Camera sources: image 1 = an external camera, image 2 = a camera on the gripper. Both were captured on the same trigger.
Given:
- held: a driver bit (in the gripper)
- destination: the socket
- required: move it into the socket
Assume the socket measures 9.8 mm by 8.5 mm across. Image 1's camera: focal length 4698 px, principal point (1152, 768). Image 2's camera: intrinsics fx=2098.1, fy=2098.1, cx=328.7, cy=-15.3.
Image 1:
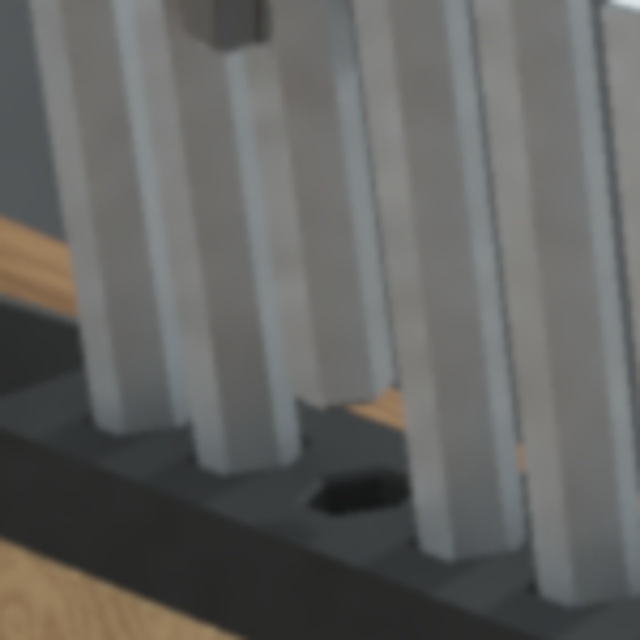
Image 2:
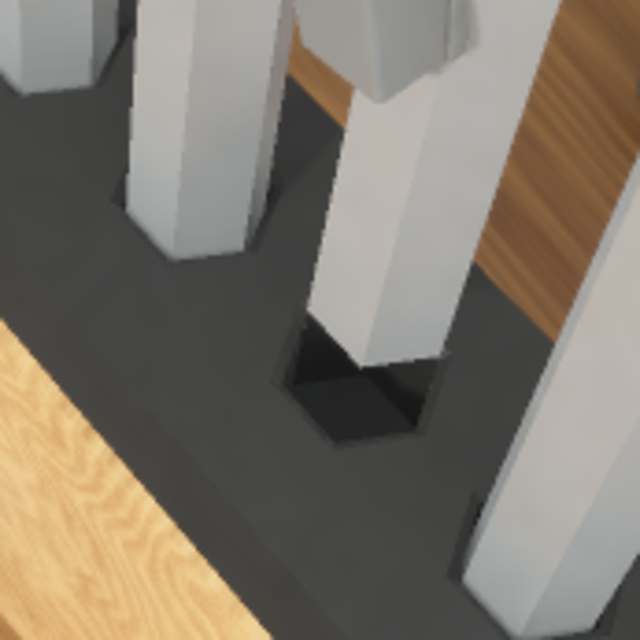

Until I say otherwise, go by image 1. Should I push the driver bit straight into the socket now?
Yes. It's lined up and straight, so guide it straight in.
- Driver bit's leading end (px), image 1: (343, 393)
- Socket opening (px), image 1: (358, 491)
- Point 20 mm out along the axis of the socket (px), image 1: (330, 273)
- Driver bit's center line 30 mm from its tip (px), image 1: (299, 56)
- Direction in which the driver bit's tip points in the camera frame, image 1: [0.05, 0.90, 0.44]
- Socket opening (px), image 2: (361, 367)
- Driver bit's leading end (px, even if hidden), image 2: (384, 303)
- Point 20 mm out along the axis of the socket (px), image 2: (406, 204)
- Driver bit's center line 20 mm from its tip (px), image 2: (435, 118)
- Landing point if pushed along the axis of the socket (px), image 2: (365, 371)
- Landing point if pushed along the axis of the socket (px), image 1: (356, 490)
